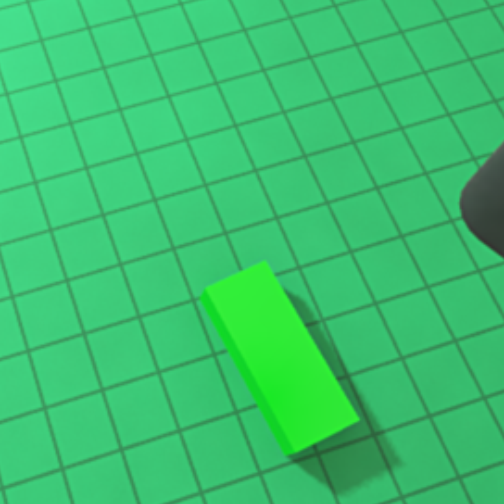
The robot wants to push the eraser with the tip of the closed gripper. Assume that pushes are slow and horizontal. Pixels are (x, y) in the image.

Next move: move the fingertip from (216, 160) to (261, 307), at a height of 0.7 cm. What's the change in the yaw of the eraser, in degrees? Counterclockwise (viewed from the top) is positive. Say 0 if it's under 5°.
0
